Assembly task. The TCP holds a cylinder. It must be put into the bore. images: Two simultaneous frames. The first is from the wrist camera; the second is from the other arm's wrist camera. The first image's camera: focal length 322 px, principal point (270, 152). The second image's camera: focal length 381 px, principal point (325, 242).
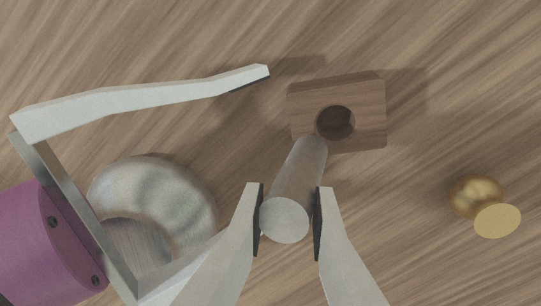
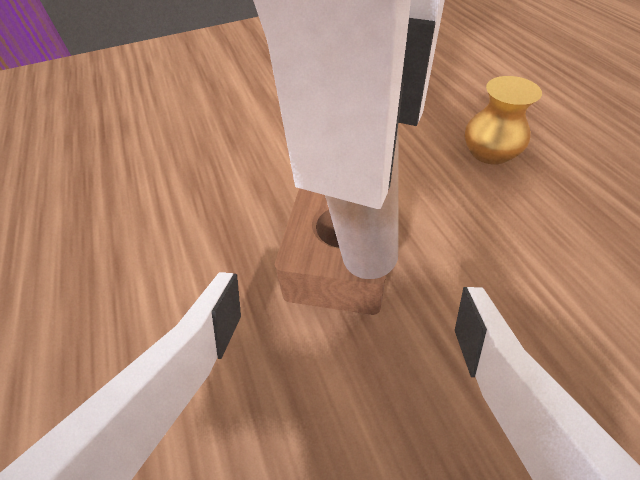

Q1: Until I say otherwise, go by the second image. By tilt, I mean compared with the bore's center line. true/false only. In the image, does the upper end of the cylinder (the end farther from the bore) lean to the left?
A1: true
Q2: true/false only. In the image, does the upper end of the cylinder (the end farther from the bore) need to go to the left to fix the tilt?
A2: false
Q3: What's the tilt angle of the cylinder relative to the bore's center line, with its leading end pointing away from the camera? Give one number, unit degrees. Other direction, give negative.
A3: 8
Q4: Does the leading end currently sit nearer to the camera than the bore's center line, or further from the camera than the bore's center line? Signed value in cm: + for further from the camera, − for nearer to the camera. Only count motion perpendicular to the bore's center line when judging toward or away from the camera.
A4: -1.6
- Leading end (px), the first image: (310, 151)
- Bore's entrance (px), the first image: (336, 124)
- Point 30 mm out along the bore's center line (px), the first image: (342, 148)
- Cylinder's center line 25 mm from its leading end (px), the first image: (302, 169)
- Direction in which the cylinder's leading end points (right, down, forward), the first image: [0.25, -0.35, 0.90]
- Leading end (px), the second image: (370, 253)
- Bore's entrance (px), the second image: (343, 223)
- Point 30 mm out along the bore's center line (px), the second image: (343, 159)
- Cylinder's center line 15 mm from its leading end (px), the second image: (366, 230)
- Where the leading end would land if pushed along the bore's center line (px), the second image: (369, 260)
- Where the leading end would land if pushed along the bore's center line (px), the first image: (310, 147)
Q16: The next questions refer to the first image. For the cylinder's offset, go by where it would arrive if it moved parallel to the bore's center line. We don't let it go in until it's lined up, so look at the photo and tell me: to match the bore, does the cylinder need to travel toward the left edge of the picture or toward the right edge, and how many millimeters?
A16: Toward the right edge, 16 mm
